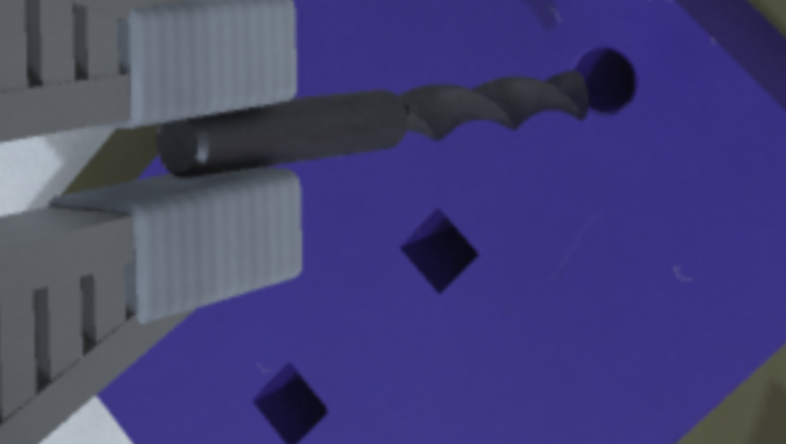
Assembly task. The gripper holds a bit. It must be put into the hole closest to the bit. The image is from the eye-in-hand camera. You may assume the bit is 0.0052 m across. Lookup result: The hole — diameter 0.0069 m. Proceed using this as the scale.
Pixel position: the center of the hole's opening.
(603, 80)
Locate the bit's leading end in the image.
(577, 95)
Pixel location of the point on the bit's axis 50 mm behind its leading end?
(269, 133)
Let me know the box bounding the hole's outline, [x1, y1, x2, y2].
[572, 48, 634, 112]
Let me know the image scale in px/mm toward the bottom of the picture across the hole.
9.5
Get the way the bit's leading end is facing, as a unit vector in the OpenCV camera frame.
[0.64, 0.02, 0.77]
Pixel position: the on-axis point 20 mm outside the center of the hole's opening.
(531, 99)
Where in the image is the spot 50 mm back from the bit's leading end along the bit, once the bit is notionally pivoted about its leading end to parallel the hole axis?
(348, 158)
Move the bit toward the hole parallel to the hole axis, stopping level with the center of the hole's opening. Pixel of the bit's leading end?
(615, 85)
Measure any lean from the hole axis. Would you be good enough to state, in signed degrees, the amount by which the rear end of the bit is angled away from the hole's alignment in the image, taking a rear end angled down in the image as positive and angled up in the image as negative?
-4°
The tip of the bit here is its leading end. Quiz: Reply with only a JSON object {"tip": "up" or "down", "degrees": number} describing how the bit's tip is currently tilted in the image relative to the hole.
{"tip": "down", "degrees": 4}
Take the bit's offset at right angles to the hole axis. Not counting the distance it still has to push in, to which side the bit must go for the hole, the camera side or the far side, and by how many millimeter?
To the far side, 1.2 mm.
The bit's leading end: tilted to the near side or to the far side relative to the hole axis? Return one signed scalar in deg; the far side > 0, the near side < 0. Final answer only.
-8
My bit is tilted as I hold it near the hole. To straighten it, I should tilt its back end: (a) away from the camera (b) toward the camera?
b
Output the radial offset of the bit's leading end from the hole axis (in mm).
1.4 mm
